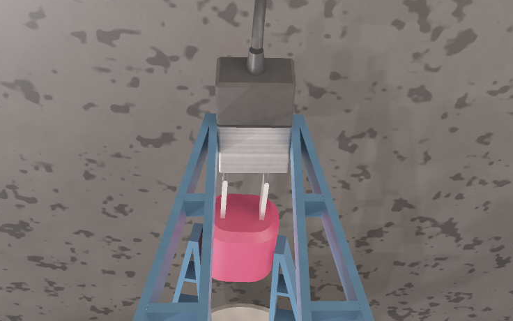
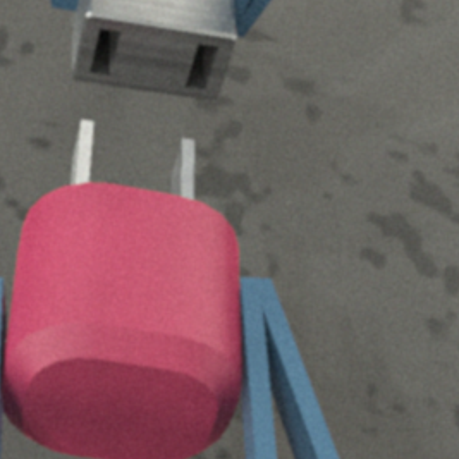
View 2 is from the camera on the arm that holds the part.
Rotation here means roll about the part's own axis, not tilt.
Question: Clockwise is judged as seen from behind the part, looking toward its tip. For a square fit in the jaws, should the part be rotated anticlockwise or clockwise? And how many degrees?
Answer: anticlockwise, 10 degrees
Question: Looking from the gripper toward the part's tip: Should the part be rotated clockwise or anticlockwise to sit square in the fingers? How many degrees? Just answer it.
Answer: anticlockwise, 10 degrees
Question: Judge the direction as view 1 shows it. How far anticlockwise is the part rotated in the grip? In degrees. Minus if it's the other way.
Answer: 10
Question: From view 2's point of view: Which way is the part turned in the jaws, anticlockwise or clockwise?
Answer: clockwise
